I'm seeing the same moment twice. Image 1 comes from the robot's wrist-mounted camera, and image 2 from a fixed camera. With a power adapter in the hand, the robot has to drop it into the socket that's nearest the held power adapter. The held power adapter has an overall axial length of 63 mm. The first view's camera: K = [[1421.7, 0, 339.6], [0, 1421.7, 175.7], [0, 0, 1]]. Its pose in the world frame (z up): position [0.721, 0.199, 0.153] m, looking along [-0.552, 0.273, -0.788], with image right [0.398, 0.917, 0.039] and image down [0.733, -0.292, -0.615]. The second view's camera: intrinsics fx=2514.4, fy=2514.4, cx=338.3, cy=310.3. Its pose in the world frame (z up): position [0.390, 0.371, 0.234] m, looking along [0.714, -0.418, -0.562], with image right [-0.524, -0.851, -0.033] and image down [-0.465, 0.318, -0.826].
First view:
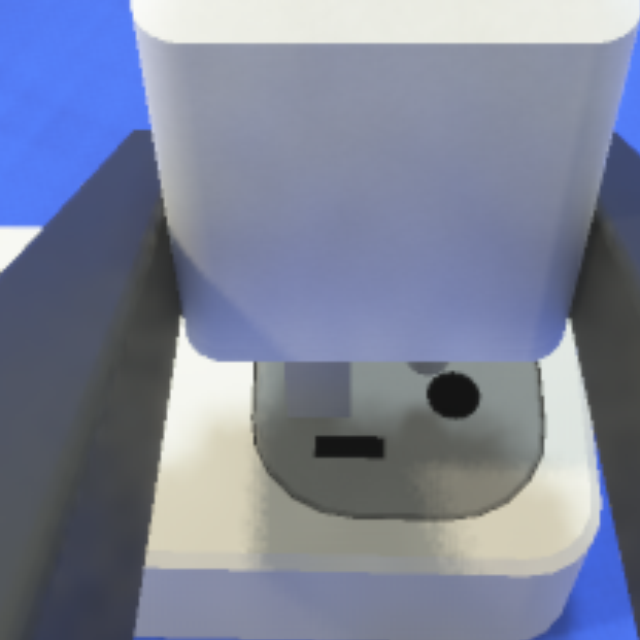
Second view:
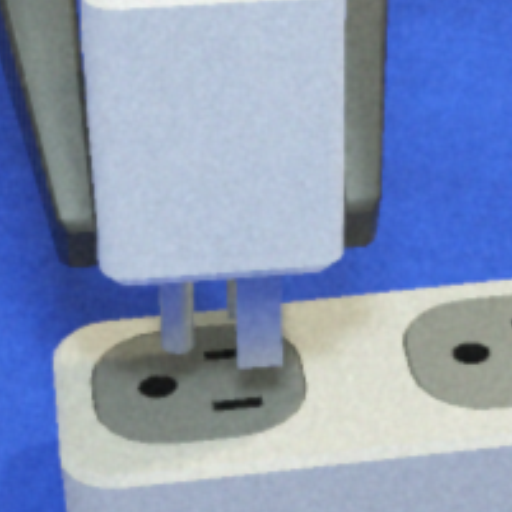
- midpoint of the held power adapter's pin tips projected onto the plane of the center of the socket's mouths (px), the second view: [221, 381]
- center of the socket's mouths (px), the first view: [398, 393]
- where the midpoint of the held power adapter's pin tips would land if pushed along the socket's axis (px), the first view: [366, 389]
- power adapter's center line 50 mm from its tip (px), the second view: [210, 32]
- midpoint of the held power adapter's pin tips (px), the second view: [219, 343]

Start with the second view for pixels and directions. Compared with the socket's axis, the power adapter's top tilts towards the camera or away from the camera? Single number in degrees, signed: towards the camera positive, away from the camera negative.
-1

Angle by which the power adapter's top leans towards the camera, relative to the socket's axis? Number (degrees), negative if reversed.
-1
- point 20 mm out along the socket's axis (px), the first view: [413, 290]
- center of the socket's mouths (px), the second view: [198, 382]

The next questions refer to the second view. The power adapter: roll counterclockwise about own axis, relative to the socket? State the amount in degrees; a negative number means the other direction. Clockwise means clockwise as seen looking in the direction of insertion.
0
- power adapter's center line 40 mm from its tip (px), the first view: [378, 105]
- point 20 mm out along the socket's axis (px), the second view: [189, 267]

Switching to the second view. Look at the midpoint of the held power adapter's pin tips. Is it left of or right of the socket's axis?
right

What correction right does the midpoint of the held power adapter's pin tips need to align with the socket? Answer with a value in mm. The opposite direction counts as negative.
-3.4

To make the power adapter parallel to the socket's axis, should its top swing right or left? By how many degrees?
left, 2°

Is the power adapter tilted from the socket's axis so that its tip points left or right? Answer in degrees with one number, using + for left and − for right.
2
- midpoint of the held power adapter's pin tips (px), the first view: [369, 357]
